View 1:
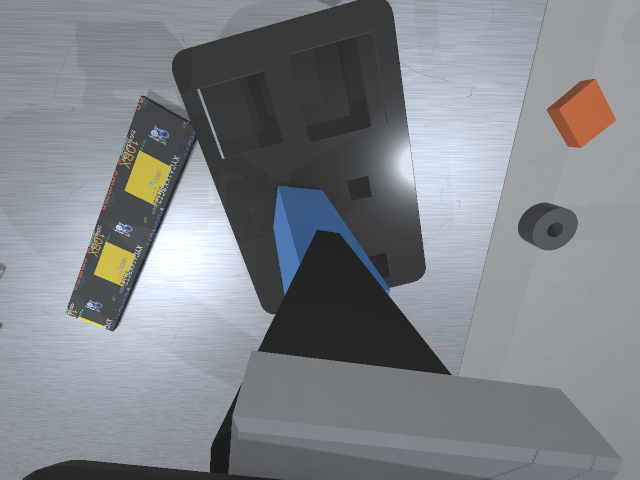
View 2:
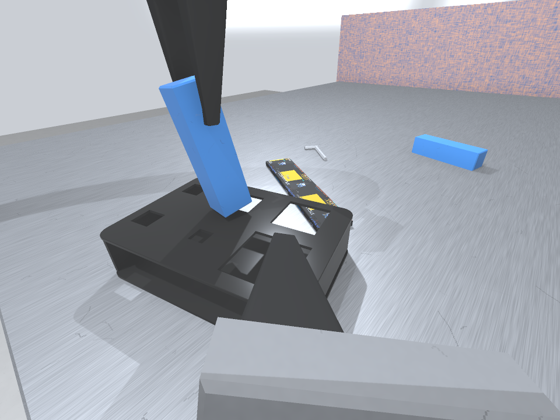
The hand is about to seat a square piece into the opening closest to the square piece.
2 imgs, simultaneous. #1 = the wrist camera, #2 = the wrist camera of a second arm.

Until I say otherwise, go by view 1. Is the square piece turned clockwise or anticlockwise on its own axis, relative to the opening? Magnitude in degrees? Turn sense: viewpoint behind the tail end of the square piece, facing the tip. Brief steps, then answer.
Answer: Across its tip, its midline runs from (277, 206) to (316, 209)
Matched to the opening, that would run from (278, 214) to (316, 202)
So it's rolled about 23° clockwise
So: Clockwise, 23°
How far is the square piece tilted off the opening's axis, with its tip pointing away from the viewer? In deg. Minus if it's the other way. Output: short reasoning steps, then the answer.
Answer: Tip at (297, 208)
30 mm back along its center line: (305, 228)
If it were straight, that would be at (296, 223)
The difference has a component of 3.5 px away from the viewer
At about 1.75 px/mm, that's 3.5 / 1.75 = 2.0 mm
Its tail end leans asin(2.0 / 30) = 4° that way, so its tip points toward the viewer
So: -4
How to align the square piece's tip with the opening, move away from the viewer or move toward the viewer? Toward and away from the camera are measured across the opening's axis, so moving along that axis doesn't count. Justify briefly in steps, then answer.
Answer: View 1: tip at (297, 208), opening at (271, 211)
View 2: tip at (231, 205), opening at (243, 201)
Let g be the gap along the axis, d the offset away from view 1's camera, and s the offset to the right in view 1
s ≈ 15.5 mm
In view 1 it looks -7.7 mm out along the axis: 0.3 g + 0.95 d - 0.13 s = -7.7
In view 2 it looks -2.1 mm out along the axis: 0.87 g + 0.45 d - 0.2 s = -2.1
Solving: g = 5.1 mm, d = -7.6 mm
So: Away
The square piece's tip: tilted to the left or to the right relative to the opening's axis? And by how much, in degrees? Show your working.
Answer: Tip at (297, 208)
30 mm back along its center line: (305, 228)
If it were straight, that would be at (296, 223)
The difference has a component of 10.4 px to the right
At about 1.84 px/mm, that's 10.4 / 1.84 = 5.7 mm
Its tail end leans asin(5.7 / 30) = 11° that way, so its tip points to the left
So: Left, 11°
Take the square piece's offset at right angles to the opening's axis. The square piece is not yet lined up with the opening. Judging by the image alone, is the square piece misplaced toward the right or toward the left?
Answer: Toward the right
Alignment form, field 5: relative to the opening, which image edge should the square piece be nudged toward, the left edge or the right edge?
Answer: Left edge
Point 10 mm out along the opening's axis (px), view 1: (269, 215)
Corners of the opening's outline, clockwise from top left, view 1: (243, 196), (286, 185), (298, 225), (257, 236)
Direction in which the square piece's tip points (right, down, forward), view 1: [-0.21, -0.45, 0.87]
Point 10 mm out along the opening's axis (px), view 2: (242, 192)
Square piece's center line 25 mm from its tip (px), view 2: (221, 180)
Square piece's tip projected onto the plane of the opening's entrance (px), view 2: (231, 210)
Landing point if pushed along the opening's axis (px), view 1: (297, 206)
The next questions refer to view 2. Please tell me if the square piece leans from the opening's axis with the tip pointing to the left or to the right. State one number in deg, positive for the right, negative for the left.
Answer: +11
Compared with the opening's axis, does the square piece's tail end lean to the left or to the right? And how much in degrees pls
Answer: Left, 11°
